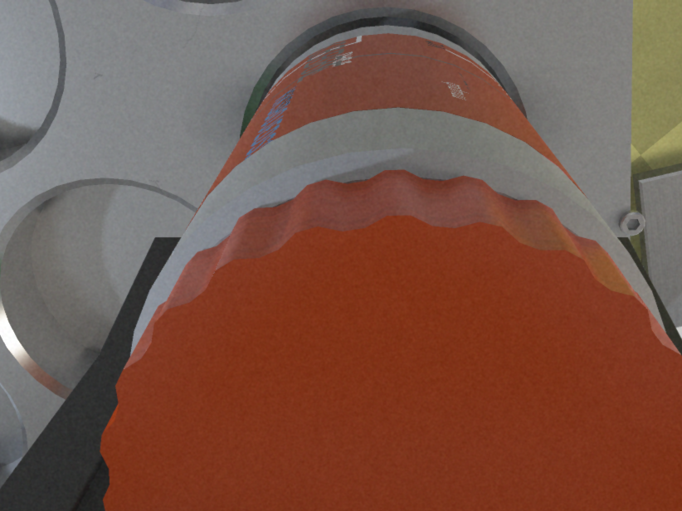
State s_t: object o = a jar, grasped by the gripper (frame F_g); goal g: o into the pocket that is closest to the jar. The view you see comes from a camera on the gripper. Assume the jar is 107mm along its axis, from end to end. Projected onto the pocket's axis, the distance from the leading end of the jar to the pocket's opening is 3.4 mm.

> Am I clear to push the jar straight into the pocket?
Yes. It's lined up and straight, so guide it straight in.
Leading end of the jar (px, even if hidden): (385, 165)
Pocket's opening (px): (384, 161)
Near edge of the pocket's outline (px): (378, 18)
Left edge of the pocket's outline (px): (249, 168)
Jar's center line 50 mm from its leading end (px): (390, 256)
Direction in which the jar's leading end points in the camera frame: [0.00, -0.44, 0.90]
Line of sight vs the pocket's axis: 16°
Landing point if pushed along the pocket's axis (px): (385, 161)
